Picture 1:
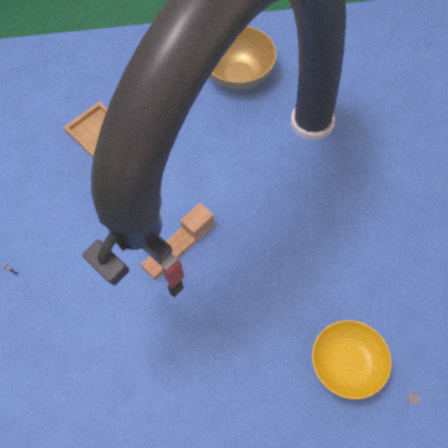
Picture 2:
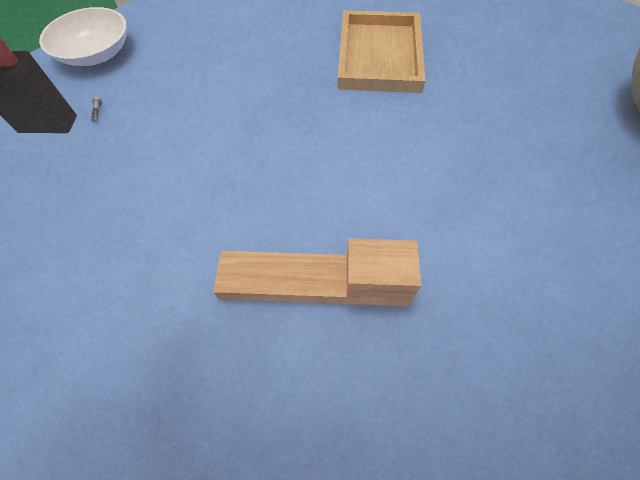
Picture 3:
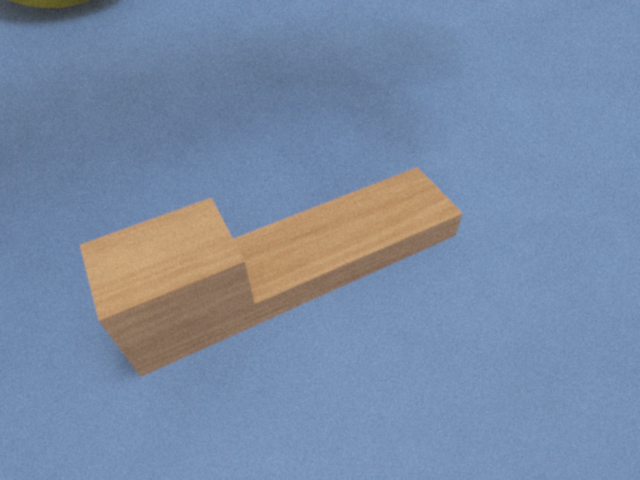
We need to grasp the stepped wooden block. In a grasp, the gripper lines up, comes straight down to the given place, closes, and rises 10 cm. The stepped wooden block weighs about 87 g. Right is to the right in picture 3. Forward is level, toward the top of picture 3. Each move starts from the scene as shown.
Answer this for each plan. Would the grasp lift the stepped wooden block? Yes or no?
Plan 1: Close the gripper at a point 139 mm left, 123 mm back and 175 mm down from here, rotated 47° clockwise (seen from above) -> No
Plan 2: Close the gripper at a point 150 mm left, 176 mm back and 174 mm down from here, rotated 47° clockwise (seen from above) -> No
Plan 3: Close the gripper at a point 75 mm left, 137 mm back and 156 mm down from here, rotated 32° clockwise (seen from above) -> No
